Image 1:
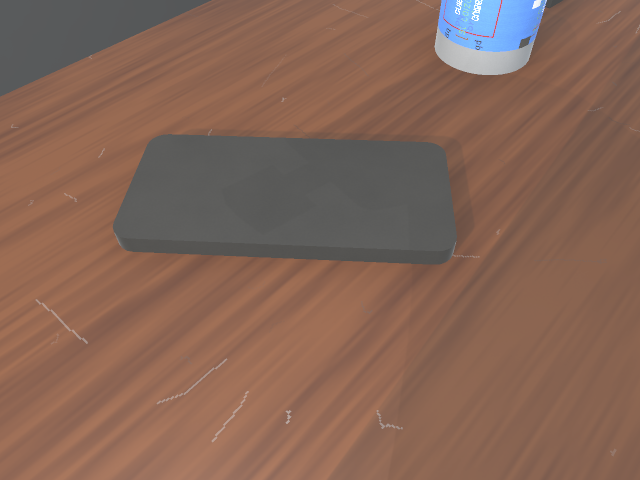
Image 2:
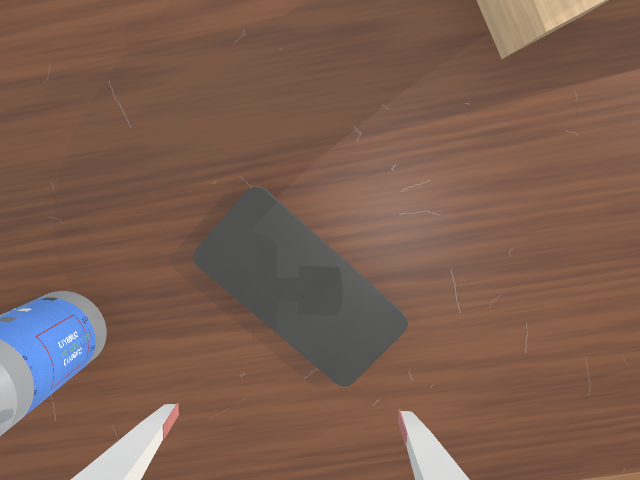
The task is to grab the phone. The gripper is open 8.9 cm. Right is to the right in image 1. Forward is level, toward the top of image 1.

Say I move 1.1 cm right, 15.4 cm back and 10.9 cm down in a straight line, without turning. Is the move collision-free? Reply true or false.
true
